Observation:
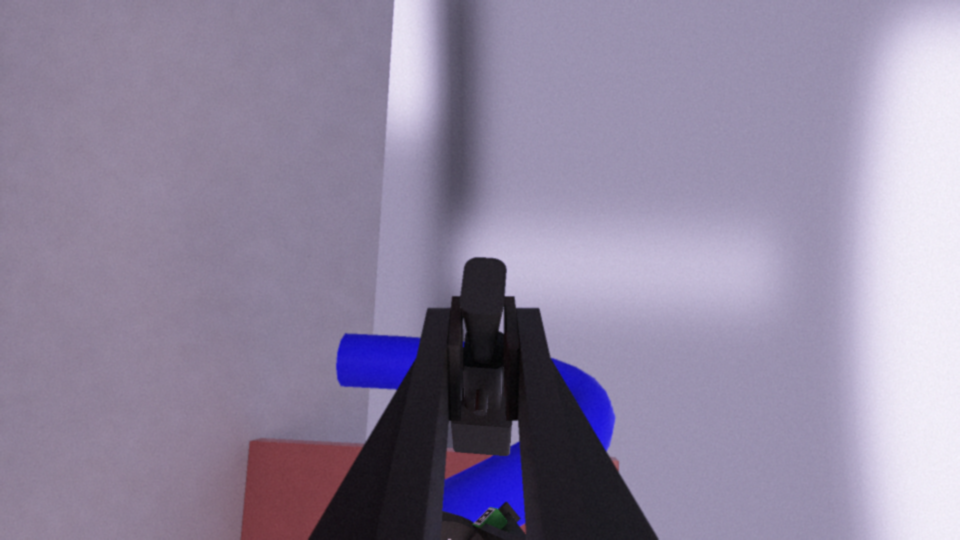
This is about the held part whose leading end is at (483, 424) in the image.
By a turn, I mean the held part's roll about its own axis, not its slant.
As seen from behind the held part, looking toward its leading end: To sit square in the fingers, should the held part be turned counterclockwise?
Yes
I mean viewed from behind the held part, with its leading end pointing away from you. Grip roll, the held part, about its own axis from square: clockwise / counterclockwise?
Clockwise
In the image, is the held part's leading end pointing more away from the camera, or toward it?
Away
